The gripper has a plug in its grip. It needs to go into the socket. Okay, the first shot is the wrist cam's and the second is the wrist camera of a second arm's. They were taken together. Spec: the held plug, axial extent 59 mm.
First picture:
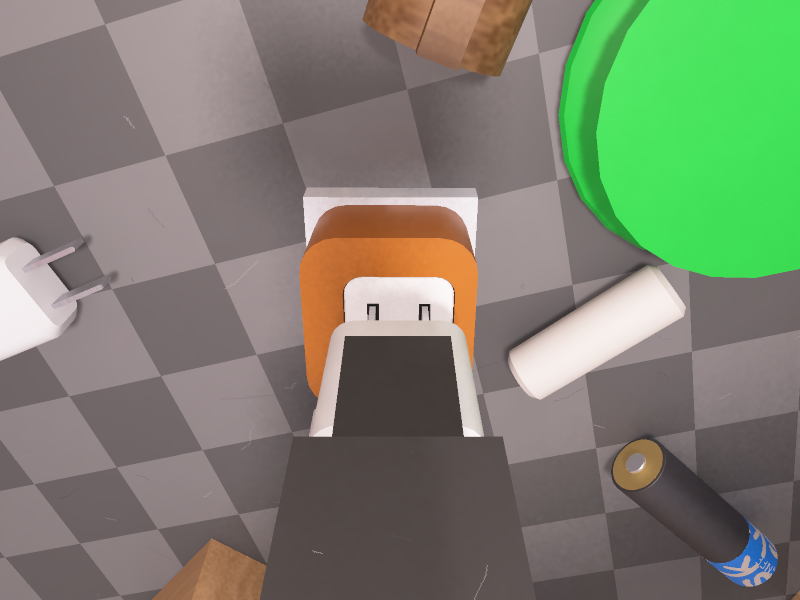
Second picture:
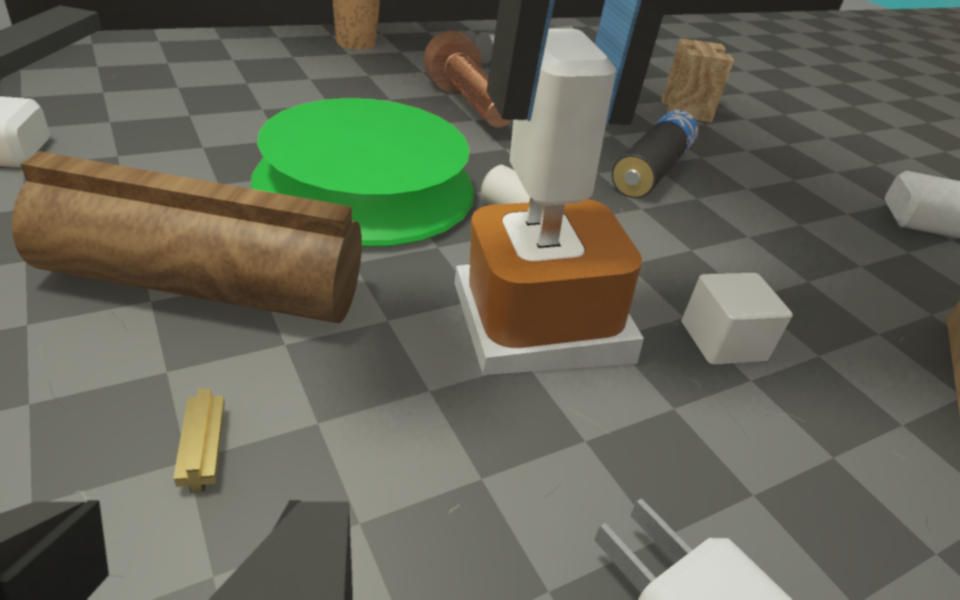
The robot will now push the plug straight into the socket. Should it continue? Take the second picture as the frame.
Yes. It's lined up and straight, so push it straight in.

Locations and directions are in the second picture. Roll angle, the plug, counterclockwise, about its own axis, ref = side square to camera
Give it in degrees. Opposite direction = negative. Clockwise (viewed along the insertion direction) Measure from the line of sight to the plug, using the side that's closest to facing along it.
21
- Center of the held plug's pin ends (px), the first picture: [398, 317]
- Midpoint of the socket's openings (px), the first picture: [398, 317]
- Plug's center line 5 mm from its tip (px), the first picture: [398, 326]
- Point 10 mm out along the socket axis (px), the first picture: [398, 337]
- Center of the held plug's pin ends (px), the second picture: [542, 233]
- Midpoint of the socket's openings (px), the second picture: [542, 233]
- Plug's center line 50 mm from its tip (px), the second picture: [563, 77]
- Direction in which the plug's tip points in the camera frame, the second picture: [-0.06, 0.77, 0.64]
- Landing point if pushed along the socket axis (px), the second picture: [542, 233]
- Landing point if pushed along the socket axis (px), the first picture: [398, 316]
